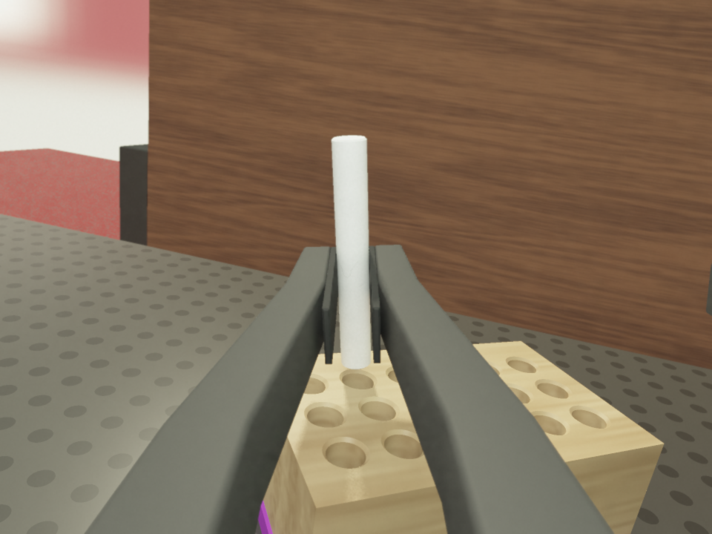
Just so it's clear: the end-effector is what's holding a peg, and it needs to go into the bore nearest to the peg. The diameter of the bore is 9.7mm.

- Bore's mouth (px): (358, 378)
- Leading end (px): (356, 362)
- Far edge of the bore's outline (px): (359, 371)
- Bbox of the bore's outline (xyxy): [342, 370, 374, 387]
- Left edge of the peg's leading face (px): (342, 362)
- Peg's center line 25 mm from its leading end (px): (353, 287)
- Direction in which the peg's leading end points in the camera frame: [0.03, 0.93, 0.36]
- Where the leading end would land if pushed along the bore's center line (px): (354, 371)
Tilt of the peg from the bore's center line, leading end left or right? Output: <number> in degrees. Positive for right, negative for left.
8.8
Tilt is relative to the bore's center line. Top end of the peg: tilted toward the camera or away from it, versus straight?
Toward
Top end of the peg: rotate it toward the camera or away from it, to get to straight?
Away
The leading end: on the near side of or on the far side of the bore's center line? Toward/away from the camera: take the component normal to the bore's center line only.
Far side
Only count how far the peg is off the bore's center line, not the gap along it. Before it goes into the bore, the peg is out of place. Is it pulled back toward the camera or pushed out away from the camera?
Pushed out
